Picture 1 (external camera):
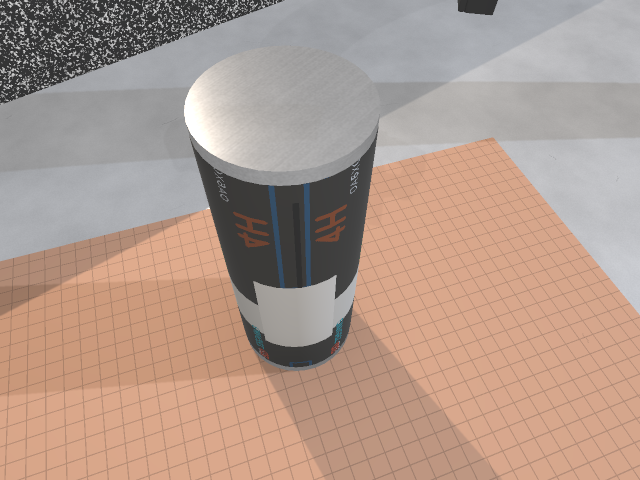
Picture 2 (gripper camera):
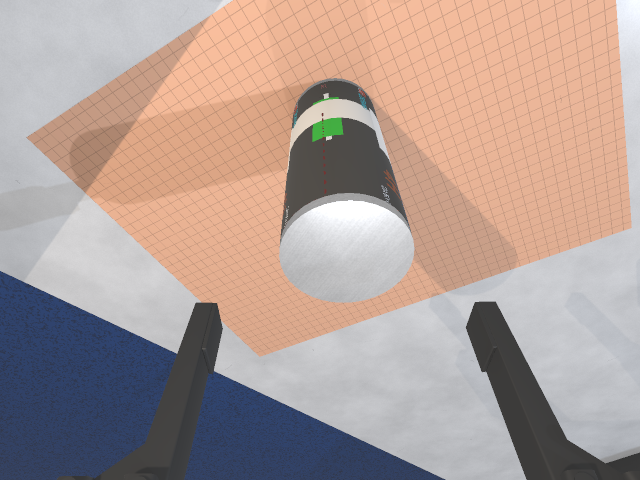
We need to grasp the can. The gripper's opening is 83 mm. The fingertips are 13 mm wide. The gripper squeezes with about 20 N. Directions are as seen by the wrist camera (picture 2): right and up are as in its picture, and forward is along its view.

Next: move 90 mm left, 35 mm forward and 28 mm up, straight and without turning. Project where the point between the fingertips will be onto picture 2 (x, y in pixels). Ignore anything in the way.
[124, 232]

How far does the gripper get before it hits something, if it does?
About 70 mm

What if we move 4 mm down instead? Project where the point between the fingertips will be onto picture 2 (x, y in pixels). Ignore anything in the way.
[345, 326]

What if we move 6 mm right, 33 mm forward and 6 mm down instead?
[354, 315]

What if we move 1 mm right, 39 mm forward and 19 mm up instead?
[341, 253]

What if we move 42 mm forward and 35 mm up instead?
[339, 217]
